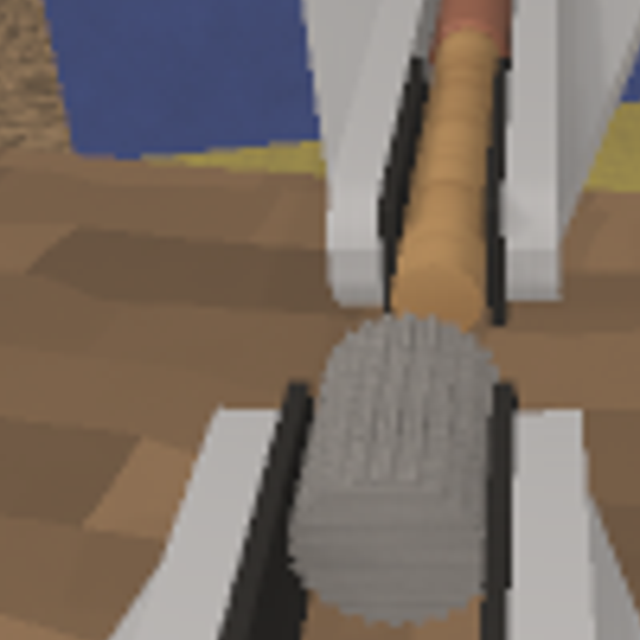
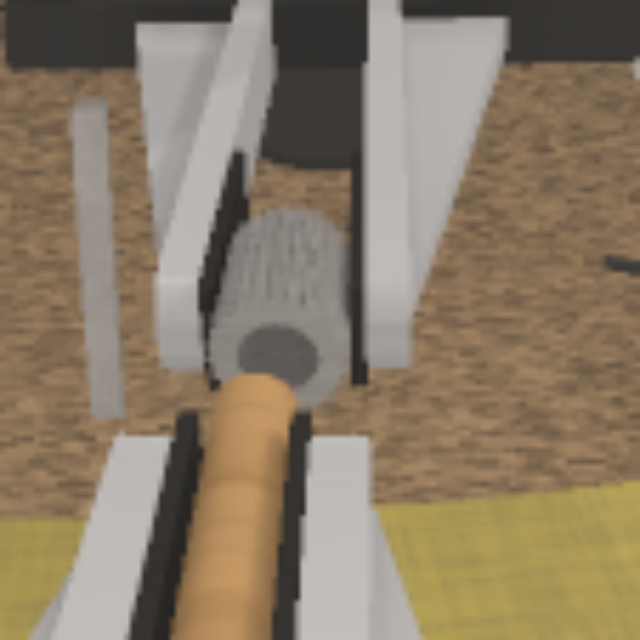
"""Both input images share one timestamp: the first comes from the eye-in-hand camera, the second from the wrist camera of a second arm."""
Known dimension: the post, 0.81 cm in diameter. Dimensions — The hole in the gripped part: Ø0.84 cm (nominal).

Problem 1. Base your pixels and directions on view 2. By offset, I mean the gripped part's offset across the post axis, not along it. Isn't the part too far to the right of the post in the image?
Yes
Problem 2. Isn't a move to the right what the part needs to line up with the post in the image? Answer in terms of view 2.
No
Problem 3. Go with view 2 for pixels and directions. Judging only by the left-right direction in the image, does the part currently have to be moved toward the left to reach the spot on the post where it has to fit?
Yes
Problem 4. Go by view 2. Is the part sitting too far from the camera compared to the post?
Yes
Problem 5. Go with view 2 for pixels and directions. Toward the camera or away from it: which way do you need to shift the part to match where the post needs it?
Toward
